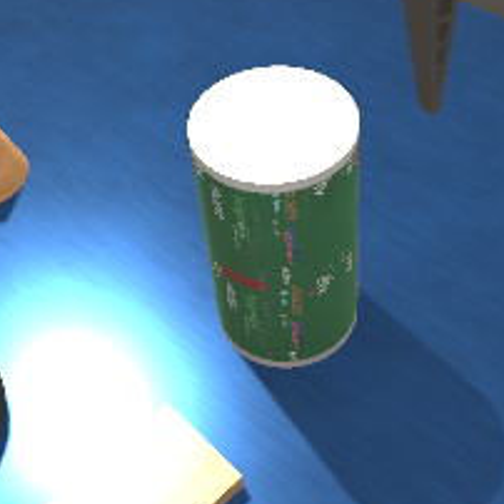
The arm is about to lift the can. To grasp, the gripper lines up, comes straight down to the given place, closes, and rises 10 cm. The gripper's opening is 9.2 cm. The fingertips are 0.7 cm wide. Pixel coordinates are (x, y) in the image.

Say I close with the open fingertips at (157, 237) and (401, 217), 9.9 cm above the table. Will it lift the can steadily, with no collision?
No
